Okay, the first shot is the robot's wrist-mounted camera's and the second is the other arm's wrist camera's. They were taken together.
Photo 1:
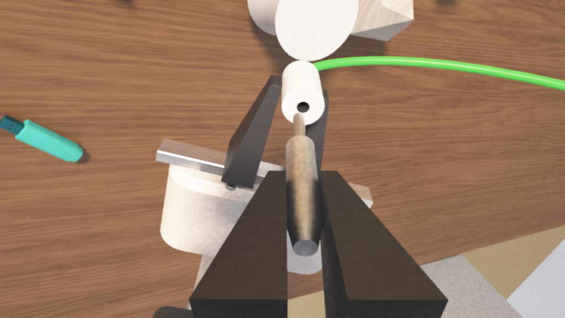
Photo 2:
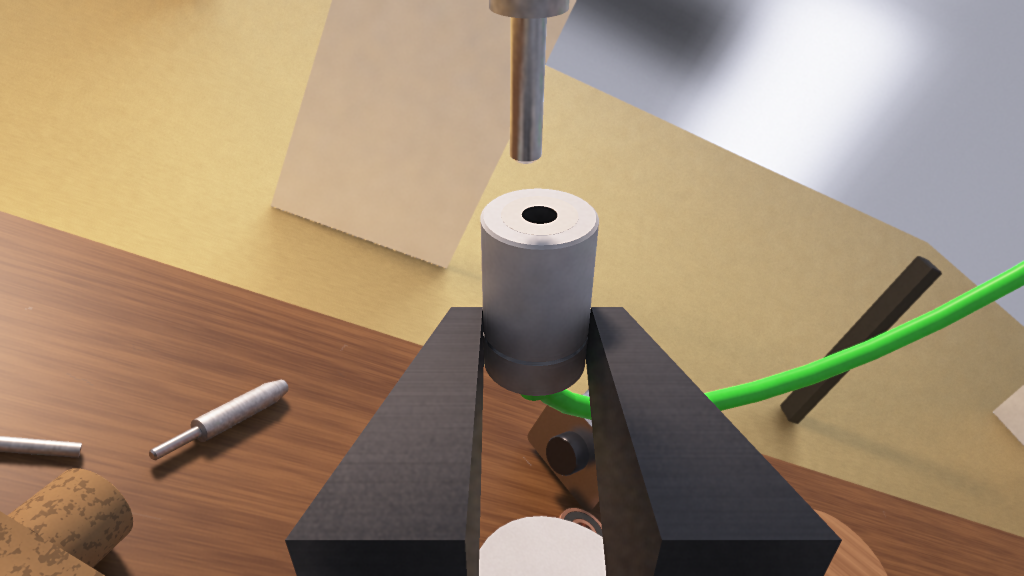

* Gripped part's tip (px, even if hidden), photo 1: (298, 117)
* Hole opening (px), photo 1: (303, 107)
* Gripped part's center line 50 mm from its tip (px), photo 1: (304, 225)
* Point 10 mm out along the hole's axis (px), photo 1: (304, 121)
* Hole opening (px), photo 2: (539, 215)
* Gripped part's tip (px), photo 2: (525, 158)
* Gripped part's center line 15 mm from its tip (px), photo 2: (528, 35)
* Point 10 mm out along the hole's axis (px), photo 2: (542, 144)
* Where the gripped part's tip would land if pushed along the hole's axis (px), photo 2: (524, 215)
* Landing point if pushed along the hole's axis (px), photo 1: (297, 106)

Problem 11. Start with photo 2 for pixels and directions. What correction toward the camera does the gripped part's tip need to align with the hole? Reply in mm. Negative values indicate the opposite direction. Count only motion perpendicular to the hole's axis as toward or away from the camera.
-0.2

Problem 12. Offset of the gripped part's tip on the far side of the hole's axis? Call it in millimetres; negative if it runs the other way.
-0.2

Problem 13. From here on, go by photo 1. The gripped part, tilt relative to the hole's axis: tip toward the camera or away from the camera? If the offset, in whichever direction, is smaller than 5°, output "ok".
ok

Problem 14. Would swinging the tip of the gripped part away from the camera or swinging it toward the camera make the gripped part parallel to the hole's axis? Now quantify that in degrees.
Away, 1°
